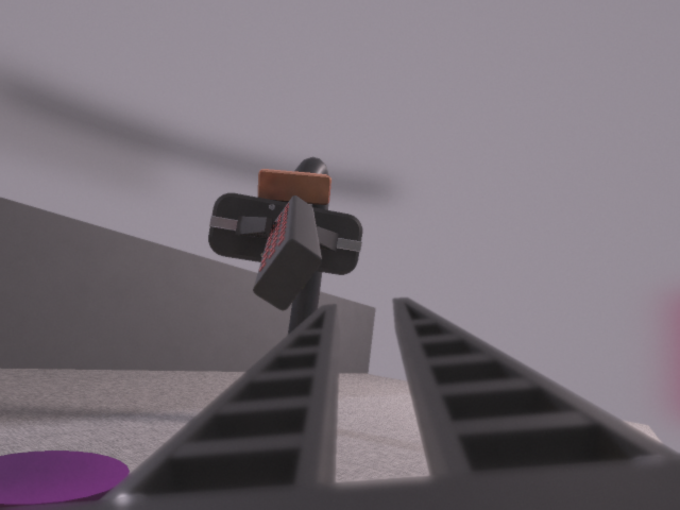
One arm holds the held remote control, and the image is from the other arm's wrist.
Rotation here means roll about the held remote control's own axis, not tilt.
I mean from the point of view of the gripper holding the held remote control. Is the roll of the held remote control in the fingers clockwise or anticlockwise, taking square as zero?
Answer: anticlockwise

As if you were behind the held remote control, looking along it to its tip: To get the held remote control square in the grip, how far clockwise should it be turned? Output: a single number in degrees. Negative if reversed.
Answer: +25
